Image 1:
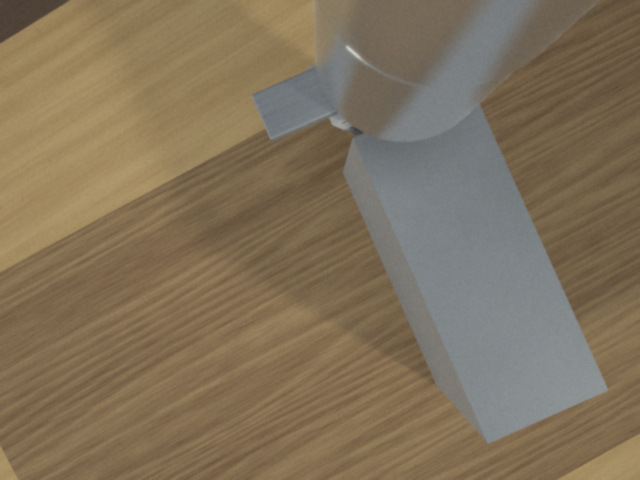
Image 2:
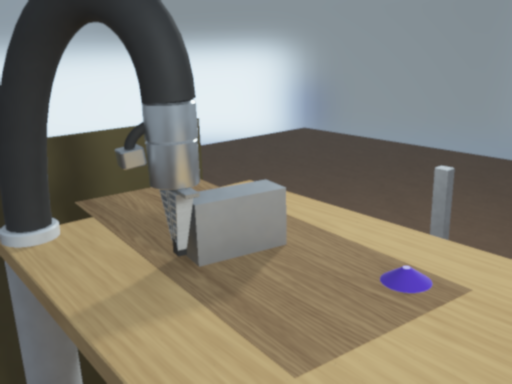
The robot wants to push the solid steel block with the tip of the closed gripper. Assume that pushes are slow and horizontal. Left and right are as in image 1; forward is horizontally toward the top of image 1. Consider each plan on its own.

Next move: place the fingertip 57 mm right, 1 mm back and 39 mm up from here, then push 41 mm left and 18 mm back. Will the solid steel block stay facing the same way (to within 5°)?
No

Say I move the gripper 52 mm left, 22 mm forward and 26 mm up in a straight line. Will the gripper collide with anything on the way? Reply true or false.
false

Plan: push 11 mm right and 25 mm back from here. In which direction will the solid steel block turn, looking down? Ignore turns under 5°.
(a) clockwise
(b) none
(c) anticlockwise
b

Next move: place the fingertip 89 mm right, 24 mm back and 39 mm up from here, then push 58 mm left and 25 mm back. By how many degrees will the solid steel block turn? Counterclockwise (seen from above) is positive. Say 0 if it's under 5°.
24

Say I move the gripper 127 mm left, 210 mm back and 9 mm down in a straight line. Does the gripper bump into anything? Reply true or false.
true

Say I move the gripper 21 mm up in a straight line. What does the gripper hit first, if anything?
Nothing

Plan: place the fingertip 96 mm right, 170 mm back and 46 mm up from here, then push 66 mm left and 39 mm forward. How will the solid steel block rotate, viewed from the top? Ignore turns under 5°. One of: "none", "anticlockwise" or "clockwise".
clockwise

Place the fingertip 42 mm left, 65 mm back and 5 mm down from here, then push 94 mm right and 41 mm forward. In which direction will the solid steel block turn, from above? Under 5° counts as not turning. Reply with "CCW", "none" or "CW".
CW

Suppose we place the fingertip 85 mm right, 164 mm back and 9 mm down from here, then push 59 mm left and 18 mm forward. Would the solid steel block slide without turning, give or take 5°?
No

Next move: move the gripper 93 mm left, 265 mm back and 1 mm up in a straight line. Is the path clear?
No.
